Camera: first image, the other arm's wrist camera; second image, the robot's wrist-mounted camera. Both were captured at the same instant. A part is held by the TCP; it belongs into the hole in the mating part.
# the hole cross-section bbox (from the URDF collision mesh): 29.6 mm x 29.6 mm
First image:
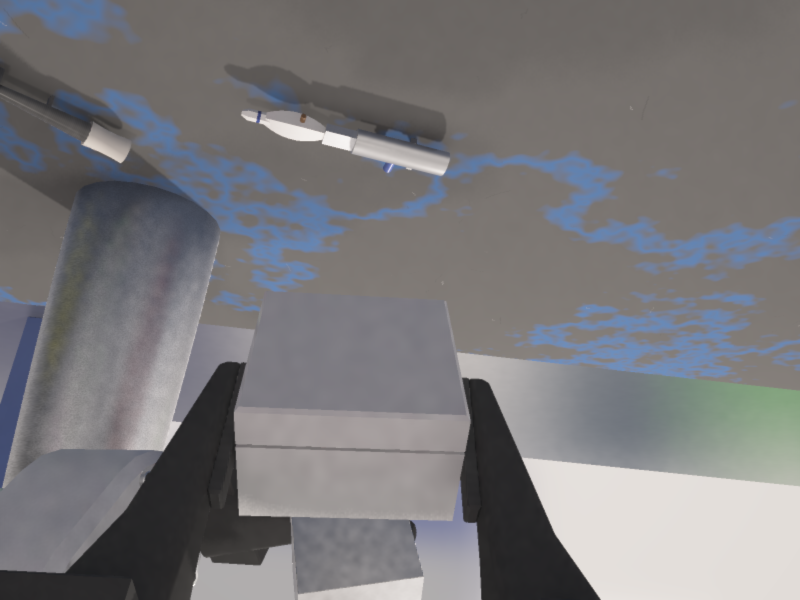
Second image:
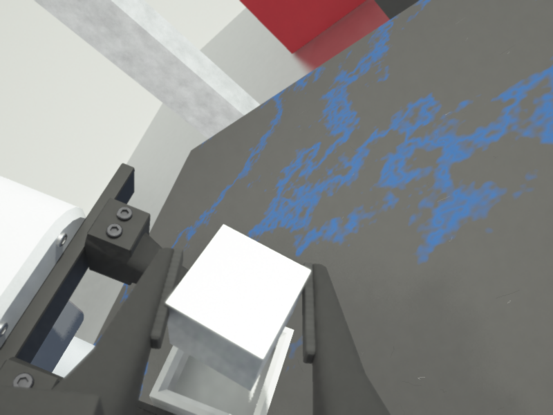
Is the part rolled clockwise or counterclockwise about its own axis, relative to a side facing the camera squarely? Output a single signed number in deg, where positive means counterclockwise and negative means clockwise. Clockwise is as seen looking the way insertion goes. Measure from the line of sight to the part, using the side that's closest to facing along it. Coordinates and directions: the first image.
-10

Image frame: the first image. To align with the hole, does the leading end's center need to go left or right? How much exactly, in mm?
2.1 mm left

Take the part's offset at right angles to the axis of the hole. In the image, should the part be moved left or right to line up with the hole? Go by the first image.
Left

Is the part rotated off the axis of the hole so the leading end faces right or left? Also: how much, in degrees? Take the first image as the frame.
1 degree left

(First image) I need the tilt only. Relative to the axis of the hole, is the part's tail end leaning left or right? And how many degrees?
1 degree right

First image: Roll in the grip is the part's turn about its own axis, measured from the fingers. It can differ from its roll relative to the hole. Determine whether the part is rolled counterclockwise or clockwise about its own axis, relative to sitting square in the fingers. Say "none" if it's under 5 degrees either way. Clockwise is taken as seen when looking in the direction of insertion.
clockwise

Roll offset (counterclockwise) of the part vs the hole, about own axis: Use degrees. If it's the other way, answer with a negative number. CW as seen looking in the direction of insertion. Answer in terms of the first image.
-9

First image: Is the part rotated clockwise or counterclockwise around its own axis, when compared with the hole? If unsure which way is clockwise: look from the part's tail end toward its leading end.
clockwise

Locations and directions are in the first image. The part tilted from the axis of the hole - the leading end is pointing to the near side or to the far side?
near side

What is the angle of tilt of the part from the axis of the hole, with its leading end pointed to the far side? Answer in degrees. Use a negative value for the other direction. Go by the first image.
-2

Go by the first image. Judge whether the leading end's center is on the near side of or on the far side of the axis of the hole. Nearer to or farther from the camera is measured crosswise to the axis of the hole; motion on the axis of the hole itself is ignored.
far side
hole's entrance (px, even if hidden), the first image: (349, 444)
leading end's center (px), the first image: (353, 533)
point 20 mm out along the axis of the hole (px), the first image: (344, 513)
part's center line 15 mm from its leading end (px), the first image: (351, 574)
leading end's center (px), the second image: (233, 327)
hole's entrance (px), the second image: (225, 361)
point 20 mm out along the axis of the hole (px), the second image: (227, 341)
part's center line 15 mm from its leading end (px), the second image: (237, 307)
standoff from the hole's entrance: 27.5 mm
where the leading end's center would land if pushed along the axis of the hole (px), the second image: (230, 356)
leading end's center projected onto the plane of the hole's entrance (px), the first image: (360, 440)

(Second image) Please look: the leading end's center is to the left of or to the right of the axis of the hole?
right

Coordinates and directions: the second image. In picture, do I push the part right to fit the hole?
No
